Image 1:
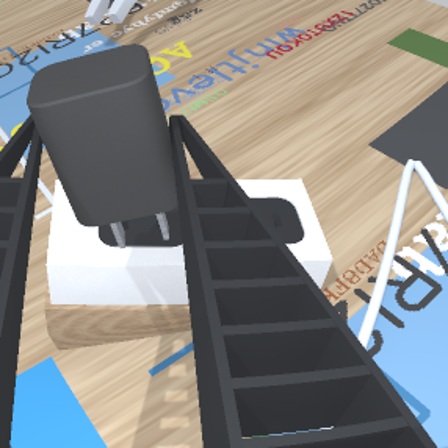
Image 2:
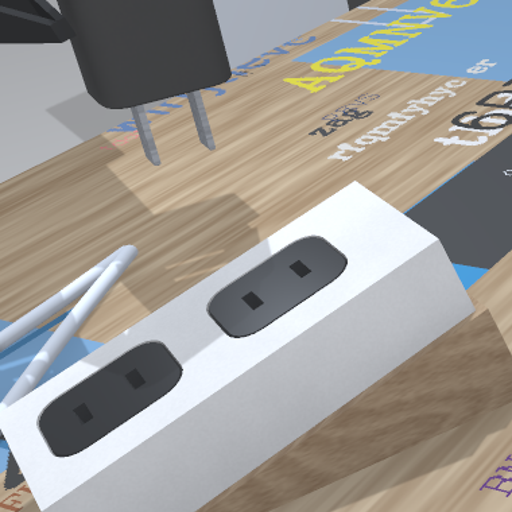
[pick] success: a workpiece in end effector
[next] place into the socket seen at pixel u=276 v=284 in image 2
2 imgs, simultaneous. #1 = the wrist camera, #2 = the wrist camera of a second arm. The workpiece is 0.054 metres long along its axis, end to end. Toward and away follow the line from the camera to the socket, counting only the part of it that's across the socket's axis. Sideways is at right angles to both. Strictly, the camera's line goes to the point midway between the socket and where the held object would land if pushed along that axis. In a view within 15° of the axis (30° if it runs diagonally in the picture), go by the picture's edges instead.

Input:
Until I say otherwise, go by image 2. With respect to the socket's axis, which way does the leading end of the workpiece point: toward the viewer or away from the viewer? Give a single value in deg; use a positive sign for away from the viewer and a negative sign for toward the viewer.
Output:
-1
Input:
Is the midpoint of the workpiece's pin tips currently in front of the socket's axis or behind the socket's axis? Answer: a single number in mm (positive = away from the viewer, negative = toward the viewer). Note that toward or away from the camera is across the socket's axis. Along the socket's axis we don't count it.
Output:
31
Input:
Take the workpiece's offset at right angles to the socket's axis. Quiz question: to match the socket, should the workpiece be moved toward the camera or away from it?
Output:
Toward it
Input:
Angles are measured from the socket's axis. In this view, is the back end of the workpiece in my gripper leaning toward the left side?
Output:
No
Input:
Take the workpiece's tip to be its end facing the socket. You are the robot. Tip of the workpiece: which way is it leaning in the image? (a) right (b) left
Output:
b
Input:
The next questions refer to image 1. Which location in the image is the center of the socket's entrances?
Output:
(142, 221)
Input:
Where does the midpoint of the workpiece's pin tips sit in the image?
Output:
(144, 237)
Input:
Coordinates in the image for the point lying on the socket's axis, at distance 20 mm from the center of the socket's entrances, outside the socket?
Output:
(145, 178)
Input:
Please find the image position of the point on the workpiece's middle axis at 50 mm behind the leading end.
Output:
(92, 88)
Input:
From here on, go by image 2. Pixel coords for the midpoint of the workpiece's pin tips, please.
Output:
(181, 154)
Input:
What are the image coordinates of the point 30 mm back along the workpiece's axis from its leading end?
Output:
(142, 23)
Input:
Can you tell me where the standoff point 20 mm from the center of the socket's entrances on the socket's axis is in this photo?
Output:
(229, 214)
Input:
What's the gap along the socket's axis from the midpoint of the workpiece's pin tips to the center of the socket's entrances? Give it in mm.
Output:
24 mm
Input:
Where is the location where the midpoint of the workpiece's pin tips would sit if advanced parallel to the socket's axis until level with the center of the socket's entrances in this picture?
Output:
(235, 235)
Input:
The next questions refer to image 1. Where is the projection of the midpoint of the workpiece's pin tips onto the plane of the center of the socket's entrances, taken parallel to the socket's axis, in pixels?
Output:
(140, 289)
